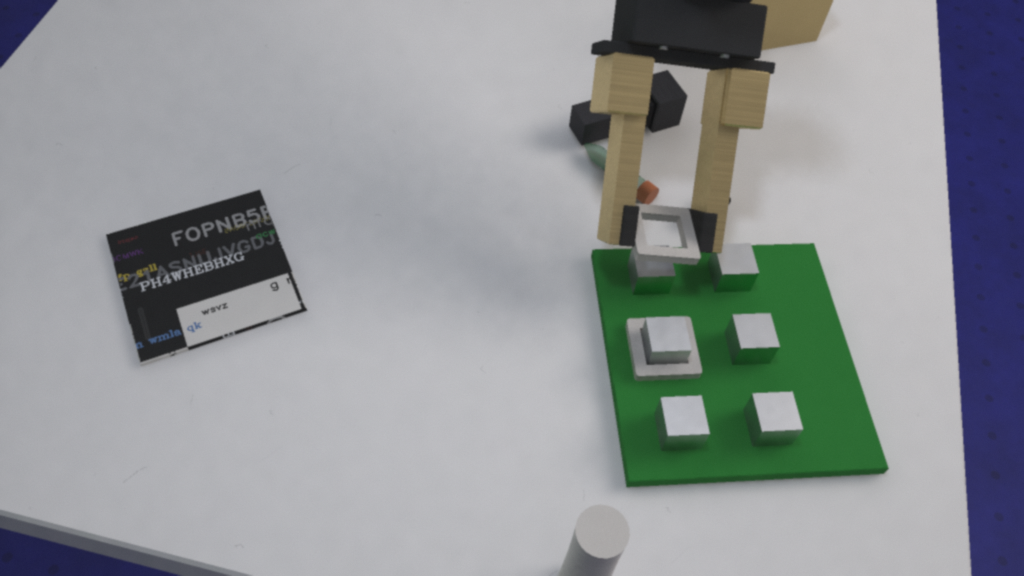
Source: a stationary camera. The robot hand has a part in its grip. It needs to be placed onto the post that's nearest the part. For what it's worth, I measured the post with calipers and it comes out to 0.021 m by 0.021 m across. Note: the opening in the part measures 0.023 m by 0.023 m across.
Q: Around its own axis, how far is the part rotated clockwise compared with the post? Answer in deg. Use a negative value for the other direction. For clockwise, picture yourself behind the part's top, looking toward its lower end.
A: 0

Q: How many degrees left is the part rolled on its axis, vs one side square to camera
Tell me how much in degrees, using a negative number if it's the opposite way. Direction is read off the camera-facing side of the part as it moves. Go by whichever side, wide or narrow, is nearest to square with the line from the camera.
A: -31

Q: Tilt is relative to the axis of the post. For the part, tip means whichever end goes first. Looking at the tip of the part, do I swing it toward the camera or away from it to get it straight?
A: Away

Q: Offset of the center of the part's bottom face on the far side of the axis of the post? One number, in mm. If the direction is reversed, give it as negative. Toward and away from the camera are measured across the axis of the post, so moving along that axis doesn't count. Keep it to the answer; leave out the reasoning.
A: 4.3

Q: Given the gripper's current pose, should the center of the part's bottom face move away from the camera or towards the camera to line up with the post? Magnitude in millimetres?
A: 4.3 mm towards

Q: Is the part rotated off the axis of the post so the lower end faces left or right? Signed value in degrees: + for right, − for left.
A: -8

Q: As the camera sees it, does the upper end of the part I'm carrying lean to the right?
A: Yes
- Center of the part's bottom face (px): [660, 236]
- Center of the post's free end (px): [653, 260]
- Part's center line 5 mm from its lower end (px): [663, 231]
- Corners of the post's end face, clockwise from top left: [632, 246], [669, 245], [675, 275], [638, 276]
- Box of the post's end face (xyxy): [632, 245, 675, 276]
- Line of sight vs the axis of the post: 38°
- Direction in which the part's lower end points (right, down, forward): [-0.21, 0.59, 0.78]
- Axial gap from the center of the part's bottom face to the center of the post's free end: 16.5 mm
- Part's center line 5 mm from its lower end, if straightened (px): [662, 231]
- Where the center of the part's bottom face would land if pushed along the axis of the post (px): [655, 254]
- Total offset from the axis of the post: 4.3 mm
